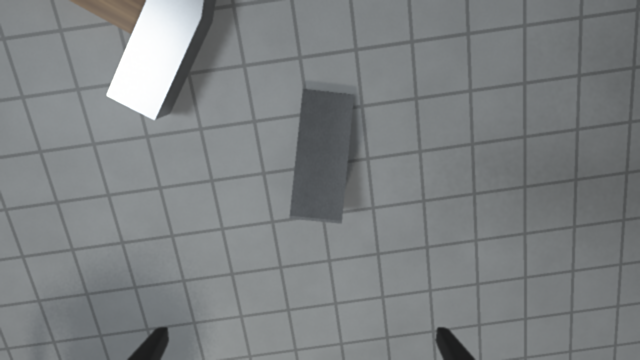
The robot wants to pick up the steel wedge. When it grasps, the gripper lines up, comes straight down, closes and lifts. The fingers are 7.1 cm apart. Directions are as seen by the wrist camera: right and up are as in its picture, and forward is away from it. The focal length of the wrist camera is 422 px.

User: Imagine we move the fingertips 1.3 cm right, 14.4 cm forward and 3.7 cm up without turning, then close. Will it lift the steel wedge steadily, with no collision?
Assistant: No.

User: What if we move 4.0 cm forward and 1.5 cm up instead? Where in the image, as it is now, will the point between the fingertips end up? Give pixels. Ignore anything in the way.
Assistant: (308, 253)

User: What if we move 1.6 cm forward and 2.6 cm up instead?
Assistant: (305, 228)

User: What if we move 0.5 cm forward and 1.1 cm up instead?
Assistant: (304, 288)

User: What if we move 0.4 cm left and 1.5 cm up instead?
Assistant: (288, 278)

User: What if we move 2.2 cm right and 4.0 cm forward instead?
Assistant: (369, 293)
